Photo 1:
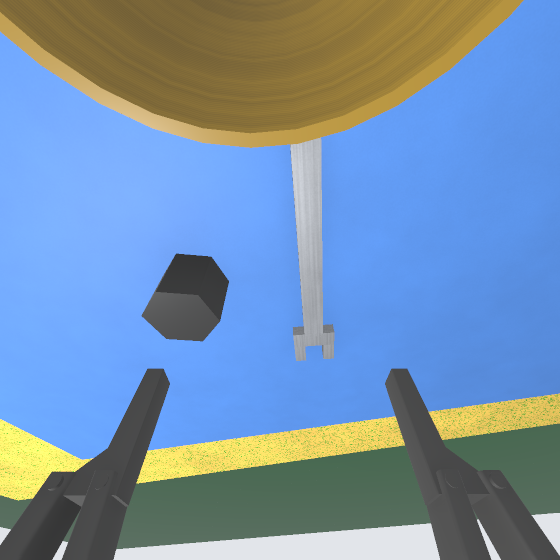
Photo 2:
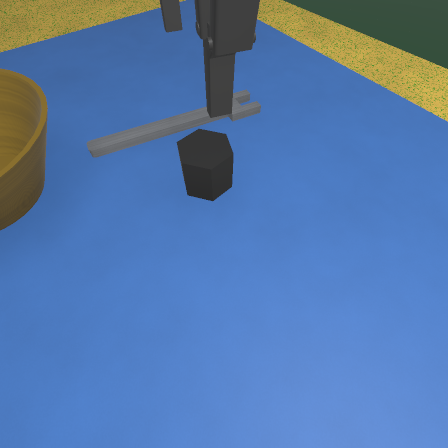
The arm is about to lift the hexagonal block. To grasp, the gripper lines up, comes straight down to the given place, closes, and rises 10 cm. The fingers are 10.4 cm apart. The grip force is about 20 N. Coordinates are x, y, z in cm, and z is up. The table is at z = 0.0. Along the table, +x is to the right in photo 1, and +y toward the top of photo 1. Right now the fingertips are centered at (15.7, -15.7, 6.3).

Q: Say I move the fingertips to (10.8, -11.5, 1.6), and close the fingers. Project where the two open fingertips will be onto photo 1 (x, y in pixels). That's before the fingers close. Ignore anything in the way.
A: (77, 249) and (282, 249)

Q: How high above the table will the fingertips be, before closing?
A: 1.6 cm

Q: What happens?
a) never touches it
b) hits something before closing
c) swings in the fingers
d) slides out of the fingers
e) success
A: a

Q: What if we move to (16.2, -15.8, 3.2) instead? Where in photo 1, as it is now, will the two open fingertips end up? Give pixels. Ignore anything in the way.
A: (193, 328) and (378, 328)
